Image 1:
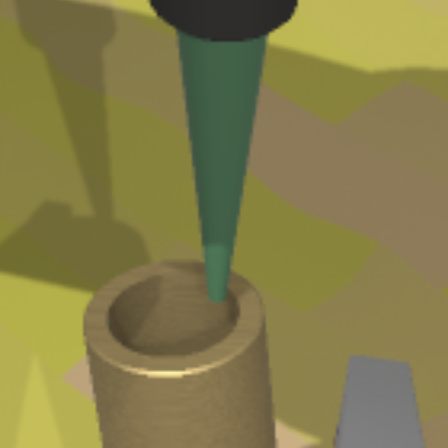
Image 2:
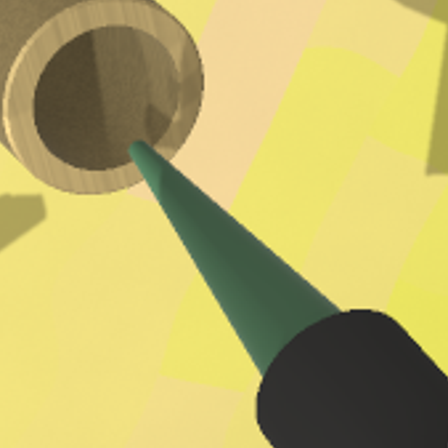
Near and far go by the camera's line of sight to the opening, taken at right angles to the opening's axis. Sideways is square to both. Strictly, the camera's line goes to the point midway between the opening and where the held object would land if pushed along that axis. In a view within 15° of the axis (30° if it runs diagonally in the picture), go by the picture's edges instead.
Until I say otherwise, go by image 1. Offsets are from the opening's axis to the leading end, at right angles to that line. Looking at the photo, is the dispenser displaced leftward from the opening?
No
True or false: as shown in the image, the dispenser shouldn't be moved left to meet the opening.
False
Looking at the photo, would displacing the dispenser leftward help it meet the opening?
Yes
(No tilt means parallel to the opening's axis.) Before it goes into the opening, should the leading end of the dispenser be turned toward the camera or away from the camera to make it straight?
toward
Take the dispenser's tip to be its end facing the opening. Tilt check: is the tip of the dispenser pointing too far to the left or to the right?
left
